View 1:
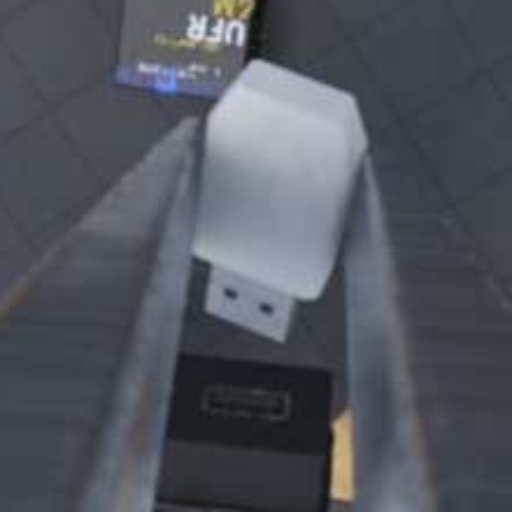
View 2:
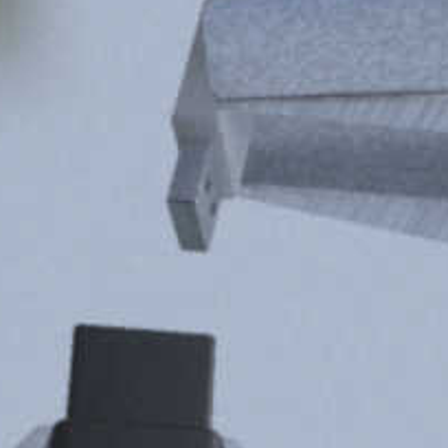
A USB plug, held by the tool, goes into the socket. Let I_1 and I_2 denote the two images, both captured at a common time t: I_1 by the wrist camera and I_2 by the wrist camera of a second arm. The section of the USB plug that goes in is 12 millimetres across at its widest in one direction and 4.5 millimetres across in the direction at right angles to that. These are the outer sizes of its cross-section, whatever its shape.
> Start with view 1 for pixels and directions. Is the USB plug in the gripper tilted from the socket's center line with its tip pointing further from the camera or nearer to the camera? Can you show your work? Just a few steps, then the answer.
Tip at (249,316)
30 mm back along its center line: (281,162)
If it were straight, that would be at (261,134)
The difference has a component of 22.9 px nearer to the camera
At about 4.4 px/mm, that's 22.9 / 4.4 = 5.2 mm
Its tail end leans asin(5.2 / 30) = 10° that way, so its tip points further from the camera
So: Further

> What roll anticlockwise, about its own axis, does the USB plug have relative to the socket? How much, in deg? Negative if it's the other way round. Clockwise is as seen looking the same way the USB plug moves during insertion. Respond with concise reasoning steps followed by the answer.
Across its tip, its midline runs from (210,299) to (288,332)
Matched to the socket, that would run from (206,308) to (291,323)
So it's rolled about 15° clockwise
So: -15

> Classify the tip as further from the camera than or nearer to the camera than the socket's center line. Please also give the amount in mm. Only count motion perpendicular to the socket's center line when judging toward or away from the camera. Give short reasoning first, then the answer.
View 1: tip at (249,316), socket at (246,402)
View 2: tip at (187,228), socket at (141,366)
Let g be the gap along the axis, d the offset away from view 1's camera, and s the offset to the right in view 1
s ≈ -0.4 mm
In view 1 it looks 11.8 mm out along the axis: 0.71 g + 0.71 d = 11.8
In view 2 it looks 5.3 mm across the axis (right is positive): -1.0 d - 0.08 s = 5.3
Solving: g = 21.9 mm, d = -5.3 mm
So: Nearer, 5.3 mm

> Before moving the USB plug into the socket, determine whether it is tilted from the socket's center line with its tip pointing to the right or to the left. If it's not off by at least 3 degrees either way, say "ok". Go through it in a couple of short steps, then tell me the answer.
Tip at (249,316)
30 mm back along its center line: (281,162)
If it were straight, that would be at (261,134)
The difference has a component of 21.6 px to the right
At about 8.12 px/mm, that's 21.6 / 8.12 = 2.7 mm
Its tail end leans asin(2.7 / 30) = 5° that way, so its tip points to the left
So: Left

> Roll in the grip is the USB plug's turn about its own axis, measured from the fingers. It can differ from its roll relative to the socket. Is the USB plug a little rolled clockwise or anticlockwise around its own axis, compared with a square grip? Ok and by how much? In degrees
Clockwise, 19 degrees

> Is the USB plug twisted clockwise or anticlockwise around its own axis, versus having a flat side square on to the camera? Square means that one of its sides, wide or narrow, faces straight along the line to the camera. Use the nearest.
Clockwise
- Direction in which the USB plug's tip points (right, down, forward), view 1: [-0.18, 0.70, 0.69]
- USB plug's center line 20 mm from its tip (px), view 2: (215,121)
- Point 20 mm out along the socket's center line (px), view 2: (150,237)
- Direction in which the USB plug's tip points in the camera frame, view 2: [-0.21, 0.90, -0.38]
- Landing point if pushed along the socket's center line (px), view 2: (179,369)
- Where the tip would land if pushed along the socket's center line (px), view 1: (241,427)

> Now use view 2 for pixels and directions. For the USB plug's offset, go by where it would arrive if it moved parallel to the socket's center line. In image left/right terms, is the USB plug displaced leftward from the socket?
No
